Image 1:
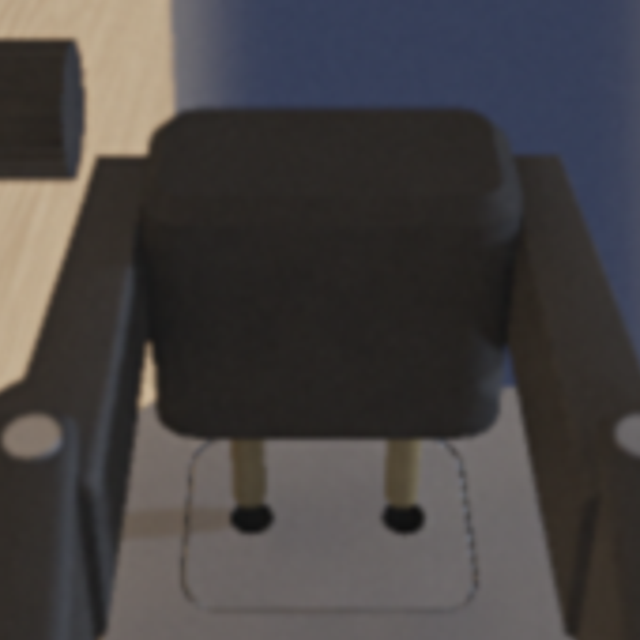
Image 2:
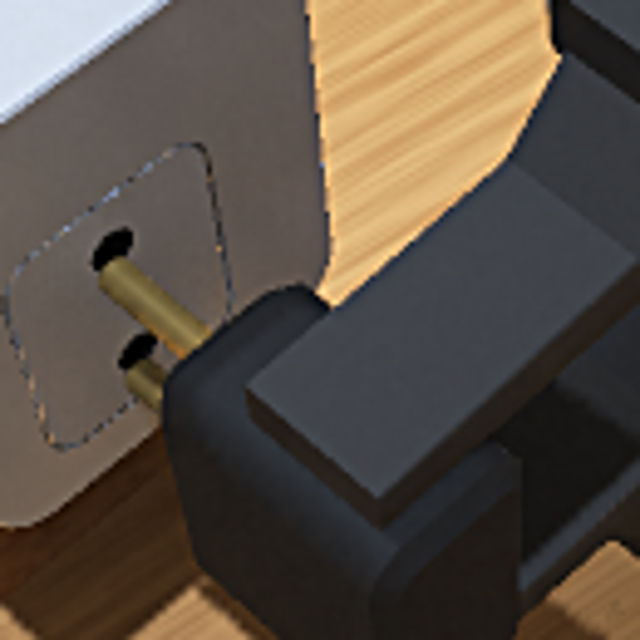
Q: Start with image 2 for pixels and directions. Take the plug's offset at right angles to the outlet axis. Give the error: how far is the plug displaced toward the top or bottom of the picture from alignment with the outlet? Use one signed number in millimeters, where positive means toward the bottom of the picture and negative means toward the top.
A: +2 mm
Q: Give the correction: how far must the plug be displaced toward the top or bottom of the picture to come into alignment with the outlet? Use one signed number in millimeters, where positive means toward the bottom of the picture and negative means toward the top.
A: -2 mm
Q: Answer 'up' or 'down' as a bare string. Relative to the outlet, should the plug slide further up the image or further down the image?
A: up
